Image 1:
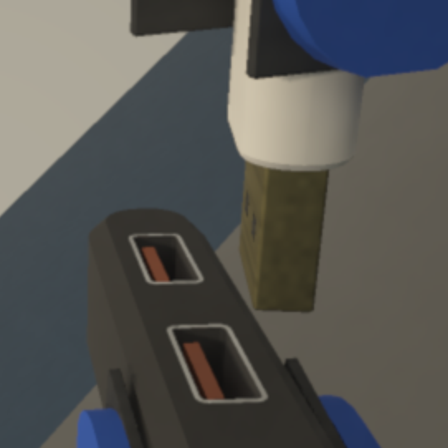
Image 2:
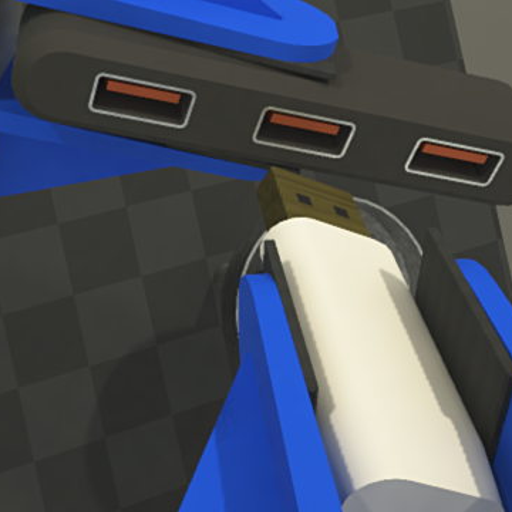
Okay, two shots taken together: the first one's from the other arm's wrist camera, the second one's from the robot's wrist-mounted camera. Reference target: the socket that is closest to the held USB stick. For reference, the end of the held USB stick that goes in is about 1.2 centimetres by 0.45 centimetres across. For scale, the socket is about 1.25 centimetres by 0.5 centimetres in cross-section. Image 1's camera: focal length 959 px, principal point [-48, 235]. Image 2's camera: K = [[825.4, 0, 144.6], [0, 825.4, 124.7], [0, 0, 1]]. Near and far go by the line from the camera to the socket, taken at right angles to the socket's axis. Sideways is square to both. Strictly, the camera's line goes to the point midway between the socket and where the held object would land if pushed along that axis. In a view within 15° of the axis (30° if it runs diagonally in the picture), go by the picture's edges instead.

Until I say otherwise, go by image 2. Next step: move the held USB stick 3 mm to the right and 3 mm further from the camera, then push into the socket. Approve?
No. That move goes the wrong way. Roll the held USB stick 9.4 degrees anticlockwise, as seen from its back end. Move the held USB stick 3 mm to the right and 3 mm nearer to the camera. Then push it straight in.
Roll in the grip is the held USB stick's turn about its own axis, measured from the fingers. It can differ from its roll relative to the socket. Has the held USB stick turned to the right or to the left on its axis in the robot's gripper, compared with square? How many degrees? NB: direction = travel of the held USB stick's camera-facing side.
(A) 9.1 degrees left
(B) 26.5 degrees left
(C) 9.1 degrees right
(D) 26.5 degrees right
D
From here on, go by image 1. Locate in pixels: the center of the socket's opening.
[213, 361]
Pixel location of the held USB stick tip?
[273, 280]
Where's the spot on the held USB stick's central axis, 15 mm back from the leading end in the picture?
[290, 101]
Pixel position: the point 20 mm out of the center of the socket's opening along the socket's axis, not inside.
[229, 135]
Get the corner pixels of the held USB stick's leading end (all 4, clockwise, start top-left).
[238, 251], [291, 252], [314, 314], [252, 311]
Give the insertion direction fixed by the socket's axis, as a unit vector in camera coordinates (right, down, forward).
[0.04, 0.93, 0.37]
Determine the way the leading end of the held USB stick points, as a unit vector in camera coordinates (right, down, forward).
[0.04, 0.93, 0.37]
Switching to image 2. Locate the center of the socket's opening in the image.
[304, 132]
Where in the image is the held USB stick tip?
[303, 191]
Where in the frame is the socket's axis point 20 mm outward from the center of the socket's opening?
[343, 227]
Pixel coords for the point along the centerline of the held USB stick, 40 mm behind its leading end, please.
[404, 462]
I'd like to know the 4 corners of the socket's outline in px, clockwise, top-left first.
[266, 108], [353, 126], [340, 156], [254, 139]
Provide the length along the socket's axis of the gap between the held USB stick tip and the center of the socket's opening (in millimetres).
8 mm
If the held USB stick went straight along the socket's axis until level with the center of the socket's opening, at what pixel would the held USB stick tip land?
[290, 158]
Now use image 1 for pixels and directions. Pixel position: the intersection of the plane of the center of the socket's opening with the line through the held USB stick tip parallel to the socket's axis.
[265, 361]
